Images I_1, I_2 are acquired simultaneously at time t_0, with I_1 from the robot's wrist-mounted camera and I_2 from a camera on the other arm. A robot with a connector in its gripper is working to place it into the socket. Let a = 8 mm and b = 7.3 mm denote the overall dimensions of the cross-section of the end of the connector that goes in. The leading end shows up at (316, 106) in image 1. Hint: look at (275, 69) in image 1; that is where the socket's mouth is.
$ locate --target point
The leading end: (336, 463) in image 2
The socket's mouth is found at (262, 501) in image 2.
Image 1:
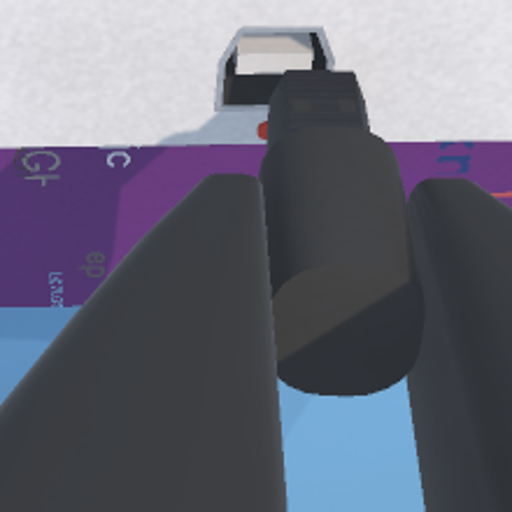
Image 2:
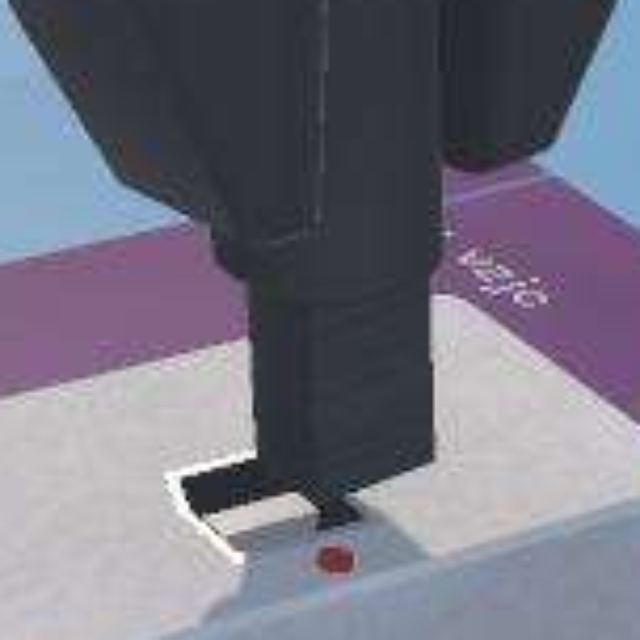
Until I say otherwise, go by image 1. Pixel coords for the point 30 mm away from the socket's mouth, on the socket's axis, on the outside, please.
(322, 345)
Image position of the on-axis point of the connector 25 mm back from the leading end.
(339, 295)
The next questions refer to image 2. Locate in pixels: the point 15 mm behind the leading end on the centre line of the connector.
(325, 211)
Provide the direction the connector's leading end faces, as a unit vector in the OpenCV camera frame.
[0.09, 0.91, 0.41]
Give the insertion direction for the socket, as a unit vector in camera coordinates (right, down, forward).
[-0.06, 0.87, 0.50]
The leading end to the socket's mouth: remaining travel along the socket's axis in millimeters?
2.6 mm
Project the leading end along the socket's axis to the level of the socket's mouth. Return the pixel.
(330, 504)
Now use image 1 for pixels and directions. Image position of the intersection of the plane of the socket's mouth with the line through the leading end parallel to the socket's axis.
(312, 85)
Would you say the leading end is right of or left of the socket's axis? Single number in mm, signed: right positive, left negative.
2.8
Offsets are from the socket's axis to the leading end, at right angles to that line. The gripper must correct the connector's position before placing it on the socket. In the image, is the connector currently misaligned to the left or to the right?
To the right
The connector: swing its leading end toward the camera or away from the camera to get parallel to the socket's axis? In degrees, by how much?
Toward, 10°
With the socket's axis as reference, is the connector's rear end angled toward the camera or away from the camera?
Toward
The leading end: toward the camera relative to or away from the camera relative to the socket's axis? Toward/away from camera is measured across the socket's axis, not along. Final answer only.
Away
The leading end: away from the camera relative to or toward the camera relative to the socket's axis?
Away
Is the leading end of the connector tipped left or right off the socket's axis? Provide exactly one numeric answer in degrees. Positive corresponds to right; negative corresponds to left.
2
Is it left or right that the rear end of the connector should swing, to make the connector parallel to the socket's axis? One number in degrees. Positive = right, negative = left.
2
